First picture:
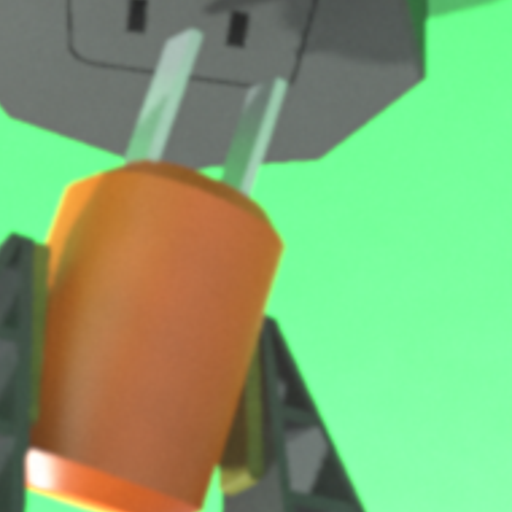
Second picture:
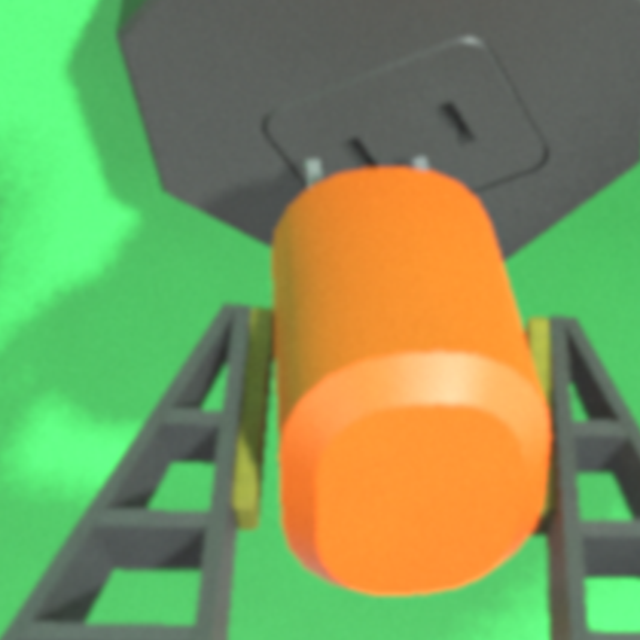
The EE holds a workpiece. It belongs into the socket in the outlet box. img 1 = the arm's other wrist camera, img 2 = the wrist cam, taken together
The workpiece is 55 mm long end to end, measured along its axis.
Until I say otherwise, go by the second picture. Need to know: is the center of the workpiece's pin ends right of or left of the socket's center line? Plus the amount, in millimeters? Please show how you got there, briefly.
Tip at (366, 180), socket at (408, 141)
Gap along the axis ≈ 4.4 mm
Pushed straight in, it lands at (366, 155)
Its miss has a component of 42.4 px left
Scale that way ≈ 8.15 px/mm
Offset = 42.4 / 8.15 = 5.2 mm
Final answer: left, 5.2 mm
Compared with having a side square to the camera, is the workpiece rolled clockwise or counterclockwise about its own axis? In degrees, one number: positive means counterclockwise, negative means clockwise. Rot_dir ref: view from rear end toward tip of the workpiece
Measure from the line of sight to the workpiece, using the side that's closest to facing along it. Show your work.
Across its tip, its midline runs from (307, 181) to (424, 178)
Square to the camera, that would run from (307, 189) to (424, 171)
So it's rolled about 9° clockwise
Final answer: -9
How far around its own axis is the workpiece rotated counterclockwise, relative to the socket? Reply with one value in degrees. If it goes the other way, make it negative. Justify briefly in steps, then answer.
Across its tip, its midline runs from (307, 181) to (424, 178)
Matched to the socket, that would run from (314, 206) to (418, 154)
So it's rolled about 29° clockwise
Final answer: -29
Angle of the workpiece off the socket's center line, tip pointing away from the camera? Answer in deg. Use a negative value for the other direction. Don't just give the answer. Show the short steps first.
If it were straight, the workpiece would be seen about 45° from end-on
It's seen about 31° from end-on
Its rear end leans 45 - 31 = 14° closer to the camera, so its tip points farther from the camera
Final answer: 14
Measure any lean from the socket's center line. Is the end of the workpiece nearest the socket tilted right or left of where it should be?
left
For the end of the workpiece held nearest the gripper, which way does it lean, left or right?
right
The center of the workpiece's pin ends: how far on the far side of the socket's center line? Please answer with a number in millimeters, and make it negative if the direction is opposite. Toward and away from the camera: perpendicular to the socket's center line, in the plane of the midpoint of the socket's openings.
2.1
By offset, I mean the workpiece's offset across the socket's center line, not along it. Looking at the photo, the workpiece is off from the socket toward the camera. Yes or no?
No
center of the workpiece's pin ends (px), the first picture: (228, 59)
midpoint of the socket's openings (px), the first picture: (187, 22)
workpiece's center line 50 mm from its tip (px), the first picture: (92, 454)
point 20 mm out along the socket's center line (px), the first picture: (167, 160)
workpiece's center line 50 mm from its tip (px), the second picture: (412, 461)
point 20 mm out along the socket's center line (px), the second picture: (413, 264)
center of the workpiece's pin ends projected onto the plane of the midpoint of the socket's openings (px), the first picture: (231, 30)
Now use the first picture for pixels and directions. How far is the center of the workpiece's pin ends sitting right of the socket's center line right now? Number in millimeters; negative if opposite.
5.6
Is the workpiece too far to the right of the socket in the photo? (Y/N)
Y
